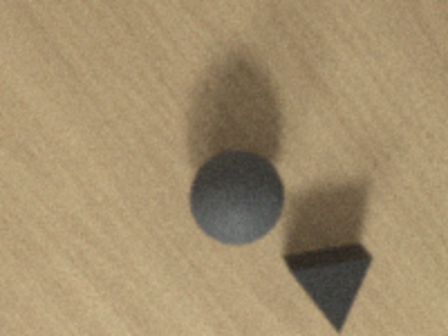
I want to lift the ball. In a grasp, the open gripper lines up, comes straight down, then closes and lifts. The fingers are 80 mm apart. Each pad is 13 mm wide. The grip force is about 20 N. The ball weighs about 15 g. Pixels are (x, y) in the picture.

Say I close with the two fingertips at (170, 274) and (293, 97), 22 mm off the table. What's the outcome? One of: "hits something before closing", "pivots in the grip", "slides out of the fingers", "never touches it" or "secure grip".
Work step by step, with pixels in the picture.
Way in: clear.
The fingers overlap it by 15 mm from their tips.
Width at the pads: 34 mm
Once gripped, the pads press on it about 10° from head-on.
Weight: about 15 g
Center of mass: (236, 197), 5 mm horizontally from the middle of where it's gripped
The pads can hold that.
Answer: secure grip
